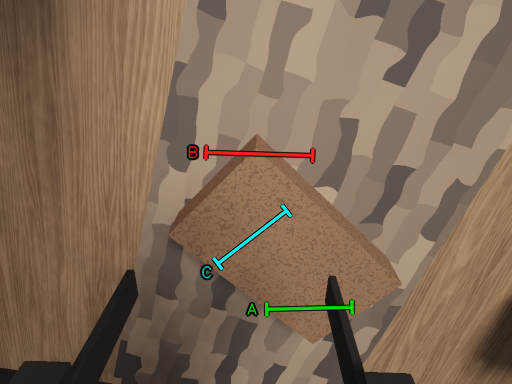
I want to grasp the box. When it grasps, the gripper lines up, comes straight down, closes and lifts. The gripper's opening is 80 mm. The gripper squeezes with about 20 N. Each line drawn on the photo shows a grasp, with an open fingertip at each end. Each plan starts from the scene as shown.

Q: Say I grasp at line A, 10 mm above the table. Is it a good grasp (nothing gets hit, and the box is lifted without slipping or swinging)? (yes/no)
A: no

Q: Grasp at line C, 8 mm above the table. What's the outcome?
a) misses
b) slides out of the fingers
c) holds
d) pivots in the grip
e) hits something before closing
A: e
